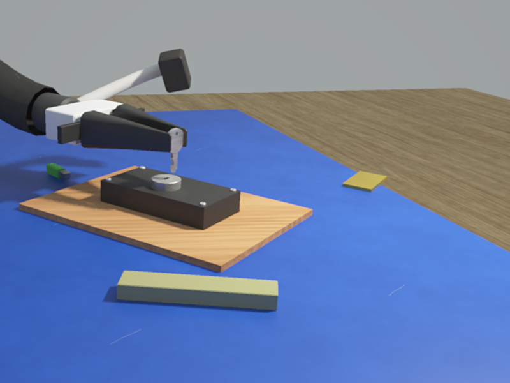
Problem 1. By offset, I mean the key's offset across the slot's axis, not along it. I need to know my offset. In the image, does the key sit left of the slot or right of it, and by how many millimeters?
Right of it, 6.8 mm
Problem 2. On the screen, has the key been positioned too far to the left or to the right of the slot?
It has been positioned too far to the right.
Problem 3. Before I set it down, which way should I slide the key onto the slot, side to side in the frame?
Left
